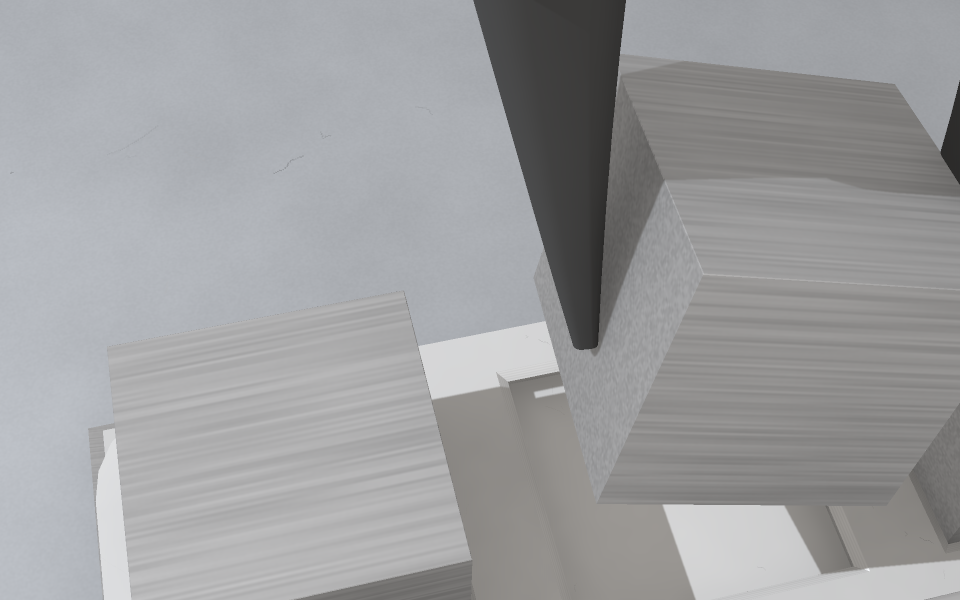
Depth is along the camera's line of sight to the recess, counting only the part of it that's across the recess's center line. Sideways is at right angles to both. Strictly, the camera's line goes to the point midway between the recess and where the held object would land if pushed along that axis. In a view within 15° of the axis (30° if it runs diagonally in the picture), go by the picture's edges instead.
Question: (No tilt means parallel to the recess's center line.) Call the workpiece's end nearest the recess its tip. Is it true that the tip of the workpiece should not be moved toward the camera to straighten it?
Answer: Yes
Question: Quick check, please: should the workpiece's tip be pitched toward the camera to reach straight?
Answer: No
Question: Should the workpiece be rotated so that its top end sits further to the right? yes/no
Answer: no
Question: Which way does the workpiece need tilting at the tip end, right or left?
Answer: Right
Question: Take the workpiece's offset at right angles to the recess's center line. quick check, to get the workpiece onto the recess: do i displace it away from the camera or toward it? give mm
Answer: away from the camera, 0.9 mm
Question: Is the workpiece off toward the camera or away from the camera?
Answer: toward the camera
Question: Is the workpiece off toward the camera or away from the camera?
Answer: toward the camera
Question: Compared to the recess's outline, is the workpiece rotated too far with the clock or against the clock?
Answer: with
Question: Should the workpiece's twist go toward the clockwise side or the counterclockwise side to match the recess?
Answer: counterclockwise
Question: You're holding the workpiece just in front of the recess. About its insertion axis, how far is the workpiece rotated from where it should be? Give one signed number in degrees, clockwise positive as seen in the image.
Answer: +6°
